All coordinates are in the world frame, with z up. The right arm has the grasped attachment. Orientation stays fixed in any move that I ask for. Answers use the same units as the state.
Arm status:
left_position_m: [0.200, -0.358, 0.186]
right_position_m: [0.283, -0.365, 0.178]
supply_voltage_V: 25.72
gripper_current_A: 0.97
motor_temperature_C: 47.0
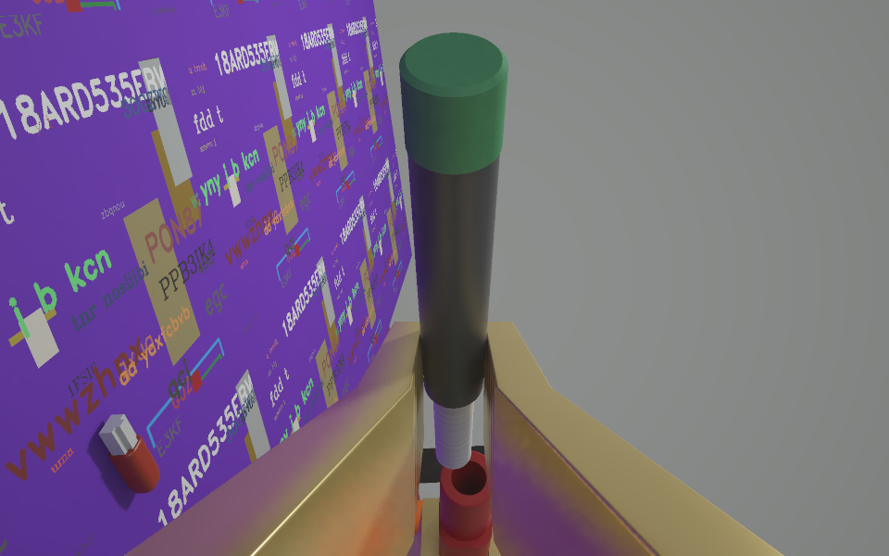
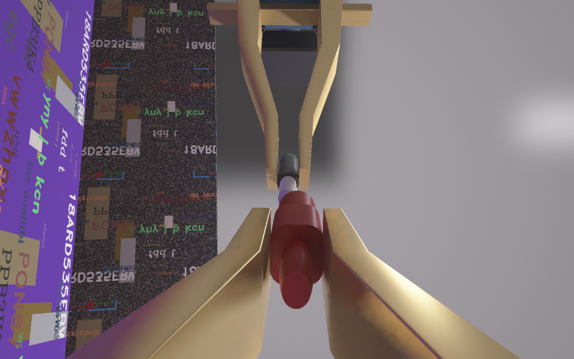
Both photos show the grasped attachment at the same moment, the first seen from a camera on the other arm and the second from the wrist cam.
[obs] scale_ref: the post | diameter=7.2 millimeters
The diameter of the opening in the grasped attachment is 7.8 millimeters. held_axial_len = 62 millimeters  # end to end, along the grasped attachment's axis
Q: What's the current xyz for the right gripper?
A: [0.283, -0.365, 0.178]
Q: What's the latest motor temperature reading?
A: 47.0 C
